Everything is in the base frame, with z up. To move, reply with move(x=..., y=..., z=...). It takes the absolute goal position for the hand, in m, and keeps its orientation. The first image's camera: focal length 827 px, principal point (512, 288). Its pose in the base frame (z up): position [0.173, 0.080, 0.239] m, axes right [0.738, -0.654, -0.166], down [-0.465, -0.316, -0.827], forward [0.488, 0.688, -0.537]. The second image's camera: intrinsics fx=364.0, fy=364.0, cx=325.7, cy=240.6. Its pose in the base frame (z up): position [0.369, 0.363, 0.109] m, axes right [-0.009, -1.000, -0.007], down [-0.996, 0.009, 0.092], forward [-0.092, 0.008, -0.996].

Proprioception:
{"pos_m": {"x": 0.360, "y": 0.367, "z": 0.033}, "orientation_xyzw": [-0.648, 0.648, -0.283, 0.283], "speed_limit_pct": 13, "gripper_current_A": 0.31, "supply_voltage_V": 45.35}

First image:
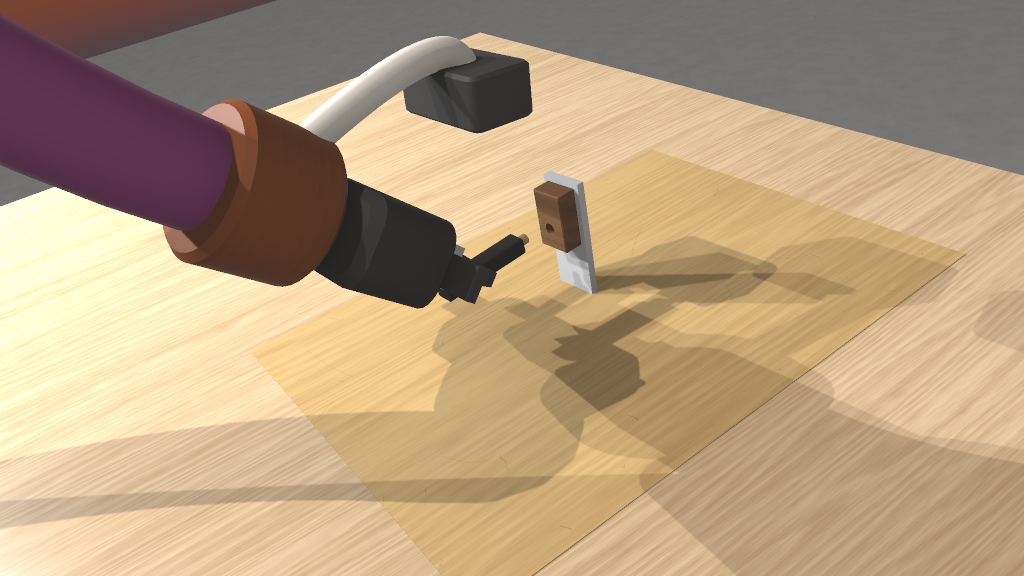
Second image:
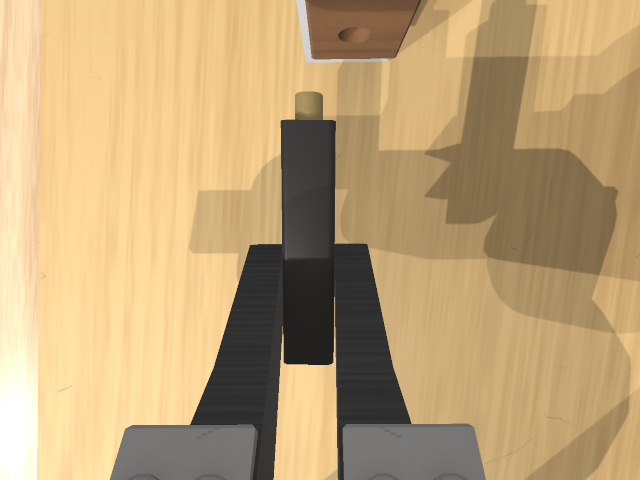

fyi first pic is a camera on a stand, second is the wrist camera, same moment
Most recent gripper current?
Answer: 0.31 A

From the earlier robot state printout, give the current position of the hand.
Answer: {"x": 0.360, "y": 0.367, "z": 0.033}

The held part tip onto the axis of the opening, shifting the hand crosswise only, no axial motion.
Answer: move(x=0.360, y=0.358, z=0.036)
